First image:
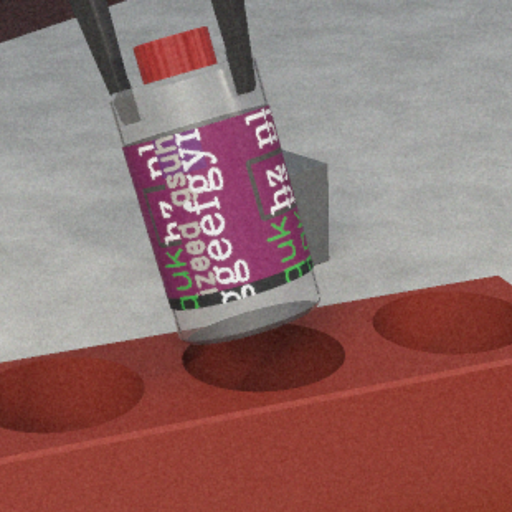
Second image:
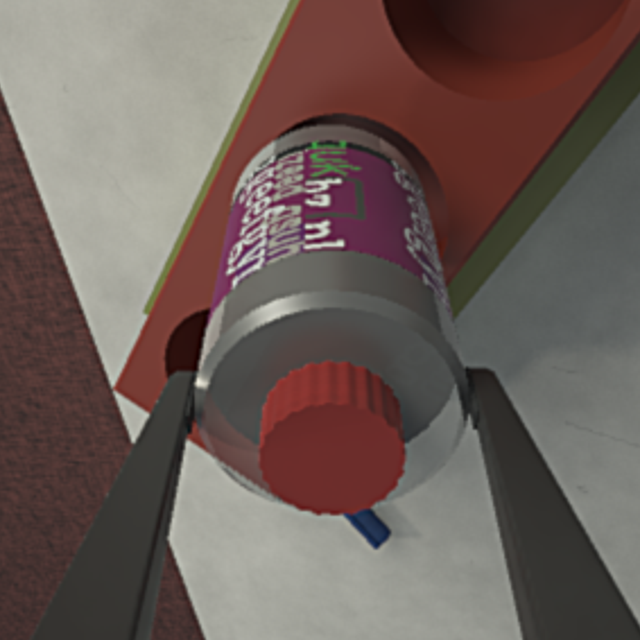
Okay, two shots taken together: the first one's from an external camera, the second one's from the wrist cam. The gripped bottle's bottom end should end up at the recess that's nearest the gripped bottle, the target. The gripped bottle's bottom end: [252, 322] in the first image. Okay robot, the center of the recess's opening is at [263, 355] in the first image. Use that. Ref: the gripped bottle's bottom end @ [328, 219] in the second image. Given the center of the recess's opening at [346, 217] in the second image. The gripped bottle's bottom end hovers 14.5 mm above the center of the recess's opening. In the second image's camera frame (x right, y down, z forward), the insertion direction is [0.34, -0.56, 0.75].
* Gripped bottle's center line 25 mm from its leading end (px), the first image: [231, 250]
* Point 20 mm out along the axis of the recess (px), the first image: [261, 301]
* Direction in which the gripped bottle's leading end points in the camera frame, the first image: [0.27, 0.93, 0.24]
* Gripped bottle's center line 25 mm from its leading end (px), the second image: [329, 264]
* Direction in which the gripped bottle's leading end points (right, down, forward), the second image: [0.02, -0.60, 0.80]
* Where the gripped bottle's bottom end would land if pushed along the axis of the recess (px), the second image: [345, 197]
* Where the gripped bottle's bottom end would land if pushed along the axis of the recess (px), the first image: [253, 361]
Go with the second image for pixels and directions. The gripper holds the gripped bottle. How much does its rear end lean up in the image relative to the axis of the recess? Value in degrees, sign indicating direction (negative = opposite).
0
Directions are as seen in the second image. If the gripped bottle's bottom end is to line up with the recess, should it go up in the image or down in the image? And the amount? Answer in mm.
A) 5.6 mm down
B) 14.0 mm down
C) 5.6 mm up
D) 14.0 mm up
A
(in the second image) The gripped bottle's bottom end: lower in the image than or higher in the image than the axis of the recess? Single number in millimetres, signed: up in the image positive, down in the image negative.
5.6
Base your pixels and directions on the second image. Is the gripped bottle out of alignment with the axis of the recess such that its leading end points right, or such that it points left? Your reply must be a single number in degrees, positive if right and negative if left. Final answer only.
-19
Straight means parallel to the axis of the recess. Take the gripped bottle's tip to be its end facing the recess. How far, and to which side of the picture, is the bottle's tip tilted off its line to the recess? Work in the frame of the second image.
19° to the left
